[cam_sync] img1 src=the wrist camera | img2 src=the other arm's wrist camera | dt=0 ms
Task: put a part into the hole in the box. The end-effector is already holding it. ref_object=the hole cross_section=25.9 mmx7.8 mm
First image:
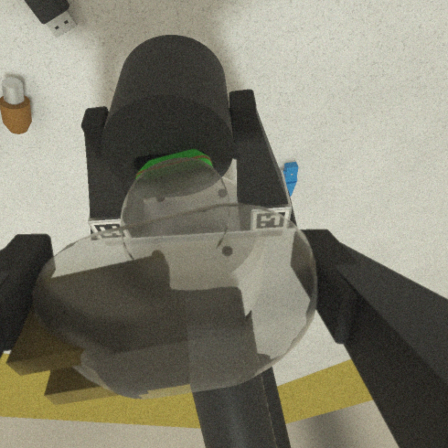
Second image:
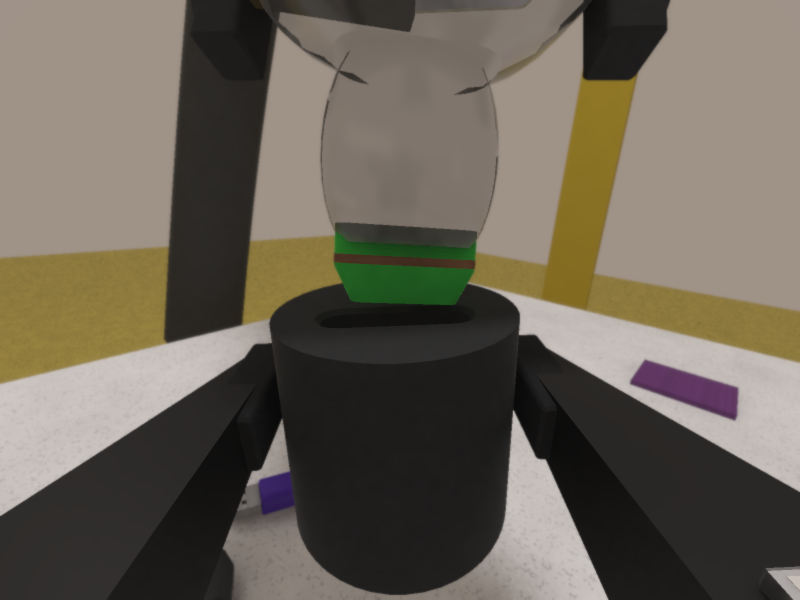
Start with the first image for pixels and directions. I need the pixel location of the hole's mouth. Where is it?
[170, 163]
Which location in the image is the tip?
[173, 160]
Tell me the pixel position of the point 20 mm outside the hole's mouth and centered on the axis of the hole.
[166, 208]
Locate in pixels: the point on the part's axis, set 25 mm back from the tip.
[174, 208]
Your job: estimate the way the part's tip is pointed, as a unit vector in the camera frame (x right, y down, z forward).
[-0.02, -0.58, 0.81]
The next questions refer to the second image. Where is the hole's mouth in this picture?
[395, 315]
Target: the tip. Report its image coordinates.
[404, 301]
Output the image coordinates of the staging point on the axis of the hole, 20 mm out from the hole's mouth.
[391, 194]
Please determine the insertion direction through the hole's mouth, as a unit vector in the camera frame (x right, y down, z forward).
[0.02, 0.96, 0.30]
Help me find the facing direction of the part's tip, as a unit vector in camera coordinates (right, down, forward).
[-0.05, 0.99, 0.11]
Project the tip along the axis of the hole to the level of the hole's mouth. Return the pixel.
[404, 310]
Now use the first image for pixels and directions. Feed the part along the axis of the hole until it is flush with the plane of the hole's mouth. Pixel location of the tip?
[173, 157]
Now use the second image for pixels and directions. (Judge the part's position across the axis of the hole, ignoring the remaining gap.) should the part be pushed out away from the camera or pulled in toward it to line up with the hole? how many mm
pulled in toward the camera, 2 mm
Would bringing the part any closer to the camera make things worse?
No
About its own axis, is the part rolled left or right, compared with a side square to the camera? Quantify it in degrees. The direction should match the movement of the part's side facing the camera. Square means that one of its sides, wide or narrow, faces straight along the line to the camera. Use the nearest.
10° right
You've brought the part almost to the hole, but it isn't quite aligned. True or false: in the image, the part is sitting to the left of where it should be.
False
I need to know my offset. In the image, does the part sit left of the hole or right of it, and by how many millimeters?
Right of it, 2 mm
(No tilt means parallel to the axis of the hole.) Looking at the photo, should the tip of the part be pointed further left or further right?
It should be pointed further right.
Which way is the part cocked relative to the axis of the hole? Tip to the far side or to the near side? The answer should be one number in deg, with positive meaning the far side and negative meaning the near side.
-11
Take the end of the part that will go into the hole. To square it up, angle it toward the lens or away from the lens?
Away from the lens
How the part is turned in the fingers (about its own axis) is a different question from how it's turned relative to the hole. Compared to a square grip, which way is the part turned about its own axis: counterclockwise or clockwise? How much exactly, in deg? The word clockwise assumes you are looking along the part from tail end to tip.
16° counterclockwise
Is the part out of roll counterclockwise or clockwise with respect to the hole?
Counterclockwise
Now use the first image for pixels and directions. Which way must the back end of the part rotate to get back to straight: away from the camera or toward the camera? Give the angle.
Away from the camera, 11°
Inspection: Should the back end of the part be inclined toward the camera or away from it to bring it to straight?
The back end should be inclined 11° away from the camera.
